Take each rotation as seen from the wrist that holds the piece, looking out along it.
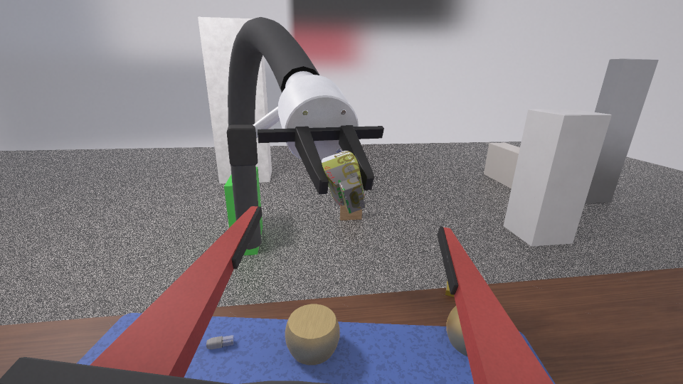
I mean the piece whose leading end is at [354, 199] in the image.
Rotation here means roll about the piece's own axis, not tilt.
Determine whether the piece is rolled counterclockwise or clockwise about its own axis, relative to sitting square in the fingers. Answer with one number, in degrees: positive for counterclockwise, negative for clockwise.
-18
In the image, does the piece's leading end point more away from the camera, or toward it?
toward
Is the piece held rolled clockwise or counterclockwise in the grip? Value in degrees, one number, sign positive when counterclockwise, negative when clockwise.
-18
